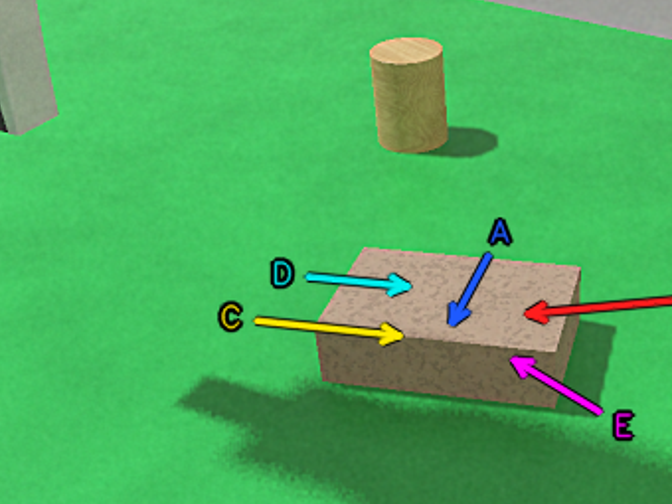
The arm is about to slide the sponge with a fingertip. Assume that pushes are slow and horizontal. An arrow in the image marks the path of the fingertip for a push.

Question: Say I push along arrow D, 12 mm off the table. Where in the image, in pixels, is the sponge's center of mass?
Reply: (453, 322)

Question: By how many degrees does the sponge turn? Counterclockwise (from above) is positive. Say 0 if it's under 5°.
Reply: -16
